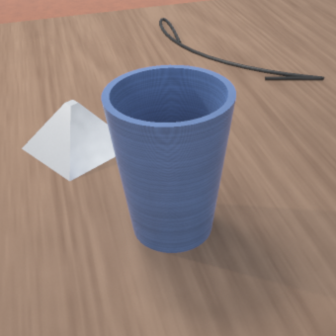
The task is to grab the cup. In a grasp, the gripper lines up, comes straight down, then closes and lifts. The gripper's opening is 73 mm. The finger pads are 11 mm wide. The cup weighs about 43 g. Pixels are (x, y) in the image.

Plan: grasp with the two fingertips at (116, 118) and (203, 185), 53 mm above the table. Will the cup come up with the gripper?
Yes
